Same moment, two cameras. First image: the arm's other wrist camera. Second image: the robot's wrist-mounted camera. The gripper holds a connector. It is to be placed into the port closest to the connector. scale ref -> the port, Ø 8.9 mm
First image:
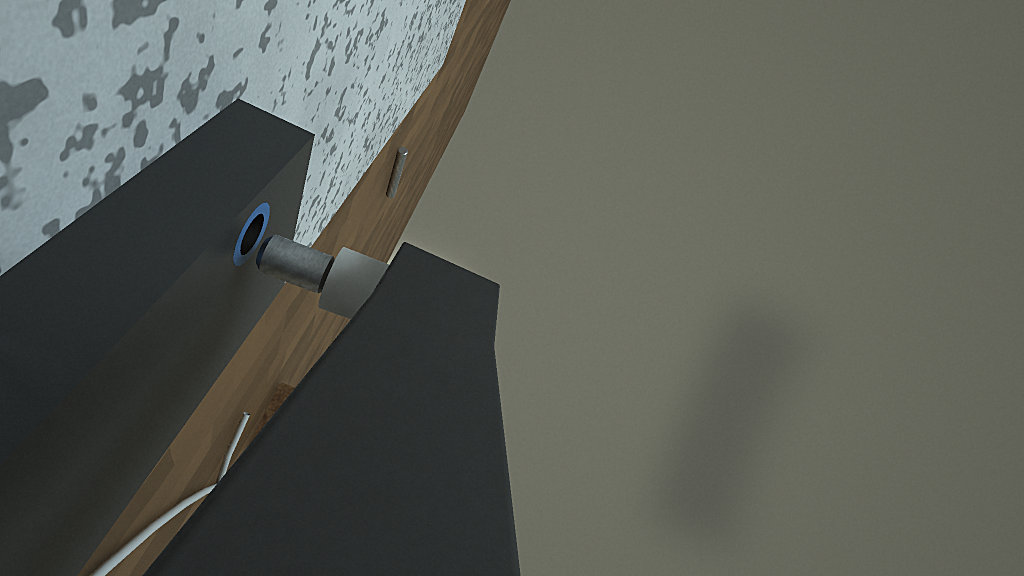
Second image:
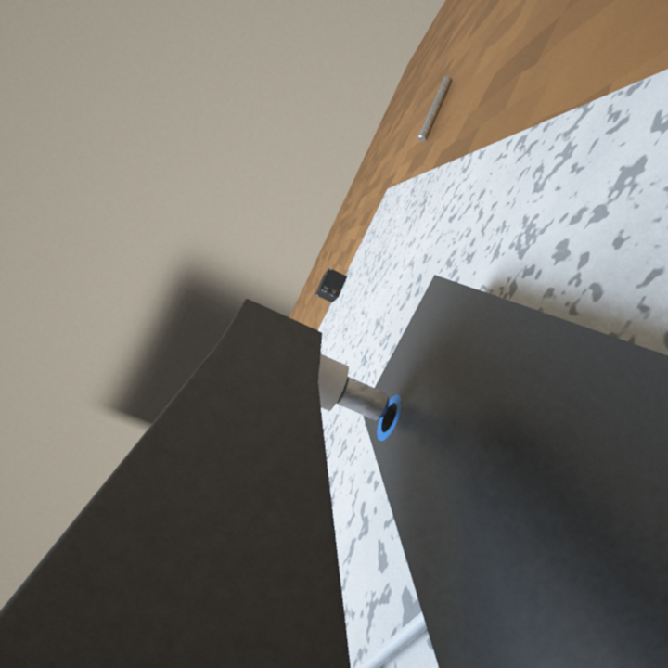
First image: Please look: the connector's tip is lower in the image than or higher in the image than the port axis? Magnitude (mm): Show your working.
Tip at (262, 251), port at (252, 234)
Gap along the axis ≈ 2.9 mm
Pushed straight in, it lands at (248, 245)
Its miss has a component of 11.5 px down in the image
Scale that way ≈ 5.12 px/mm
Offset = 11.5 / 5.12 = 2.2 mm
Answer: lower, 2.2 mm
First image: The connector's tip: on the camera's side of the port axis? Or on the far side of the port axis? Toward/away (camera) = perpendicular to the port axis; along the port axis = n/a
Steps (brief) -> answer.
The first image: tip at (262, 251), port at (252, 234)
The second image: tip at (384, 408), port at (389, 417)
Let g be the gap along the axis, d the offset away from the first image's camera, and s the offset downward in the first image
s ≈ 2.2 mm
In the first image it looks 3.0 mm out along the axis: 0.96 g + 0.27 d = 3.0
In the second image it looks -1.8 mm across the axis (down is positive): -0.92 d - 0.4 s = -1.8
Solving: g = 2.8 mm, d = 1.0 mm
Answer: far side
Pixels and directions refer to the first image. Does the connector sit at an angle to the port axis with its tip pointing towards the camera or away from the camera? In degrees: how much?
towards, 1 degree
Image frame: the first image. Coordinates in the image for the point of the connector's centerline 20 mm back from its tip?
(360, 287)
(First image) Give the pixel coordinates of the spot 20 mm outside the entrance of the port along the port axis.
(349, 275)
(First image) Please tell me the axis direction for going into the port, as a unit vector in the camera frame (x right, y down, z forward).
[-0.90, -0.40, -0.18]
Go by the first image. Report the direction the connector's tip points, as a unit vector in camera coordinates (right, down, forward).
[-0.91, -0.36, -0.20]
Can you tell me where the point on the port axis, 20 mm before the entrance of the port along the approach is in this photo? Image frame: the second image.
(324, 389)
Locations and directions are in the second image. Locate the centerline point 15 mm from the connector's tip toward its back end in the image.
(335, 386)
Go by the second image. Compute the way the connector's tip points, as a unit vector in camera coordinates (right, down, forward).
[0.90, 0.41, 0.12]
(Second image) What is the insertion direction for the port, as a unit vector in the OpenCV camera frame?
[0.90, 0.41, 0.16]
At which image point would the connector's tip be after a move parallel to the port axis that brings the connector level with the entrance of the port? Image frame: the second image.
(393, 412)
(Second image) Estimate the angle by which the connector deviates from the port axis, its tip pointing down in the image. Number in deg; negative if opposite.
0
